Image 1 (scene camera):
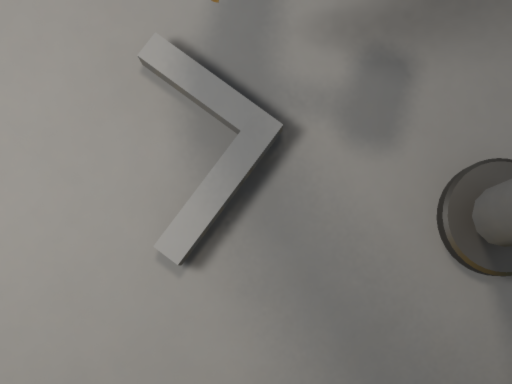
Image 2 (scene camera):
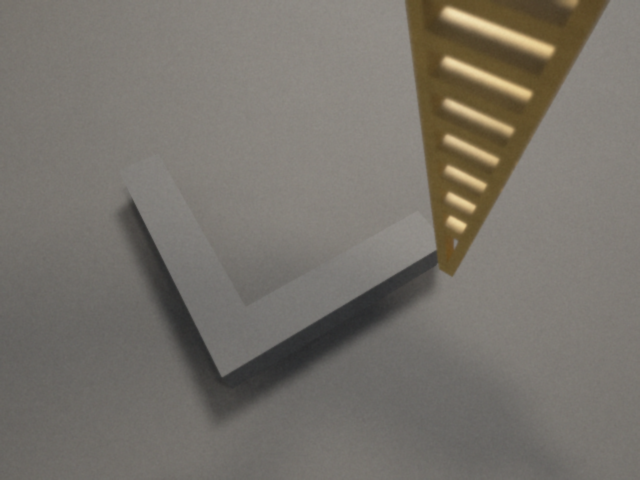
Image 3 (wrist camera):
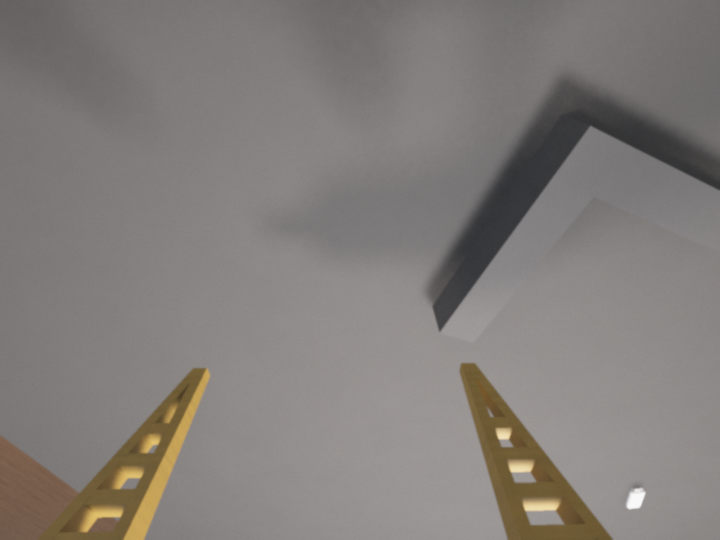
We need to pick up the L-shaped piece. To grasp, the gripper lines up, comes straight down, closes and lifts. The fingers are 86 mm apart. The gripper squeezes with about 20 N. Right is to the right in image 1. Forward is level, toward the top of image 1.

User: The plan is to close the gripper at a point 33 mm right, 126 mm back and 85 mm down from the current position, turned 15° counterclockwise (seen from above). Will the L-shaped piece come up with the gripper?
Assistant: No
